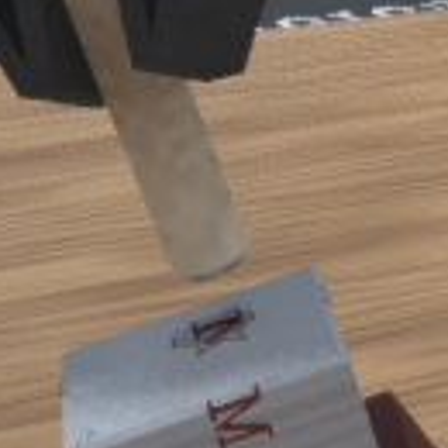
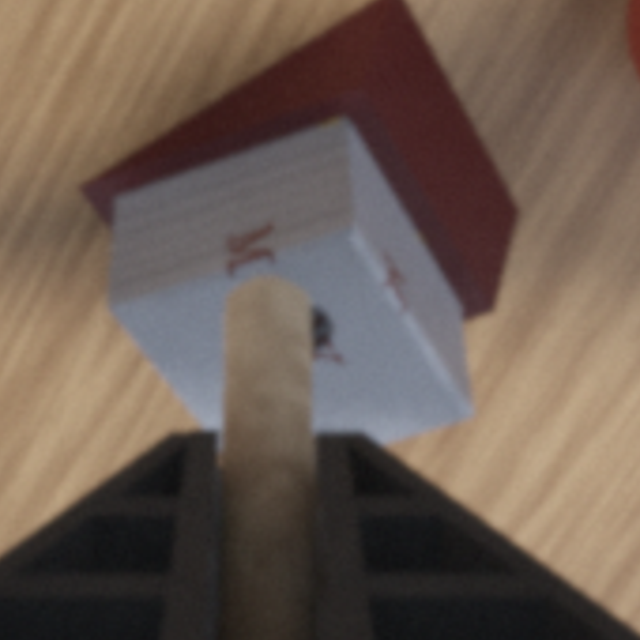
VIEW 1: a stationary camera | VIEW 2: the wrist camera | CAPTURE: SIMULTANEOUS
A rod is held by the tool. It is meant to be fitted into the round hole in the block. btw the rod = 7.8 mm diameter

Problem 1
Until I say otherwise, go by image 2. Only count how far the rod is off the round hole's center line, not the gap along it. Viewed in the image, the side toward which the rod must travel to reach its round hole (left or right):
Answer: Right
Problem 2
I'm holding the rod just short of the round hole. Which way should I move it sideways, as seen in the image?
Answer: Right.
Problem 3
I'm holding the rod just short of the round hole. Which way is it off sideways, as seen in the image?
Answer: Left.
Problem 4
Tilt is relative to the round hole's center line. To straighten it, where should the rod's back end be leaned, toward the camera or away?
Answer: It should be leaned toward the camera.
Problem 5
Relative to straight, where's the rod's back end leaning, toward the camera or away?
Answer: It's leaning away from the camera.
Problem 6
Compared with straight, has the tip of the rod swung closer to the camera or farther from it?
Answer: closer
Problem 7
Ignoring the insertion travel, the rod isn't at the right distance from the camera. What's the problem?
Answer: It's too close to the camera.
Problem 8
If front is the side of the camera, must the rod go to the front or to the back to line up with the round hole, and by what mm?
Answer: To the back, 8.8 mm.
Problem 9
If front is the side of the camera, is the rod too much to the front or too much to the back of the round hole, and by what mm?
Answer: Too much to the front, 8.8 mm.
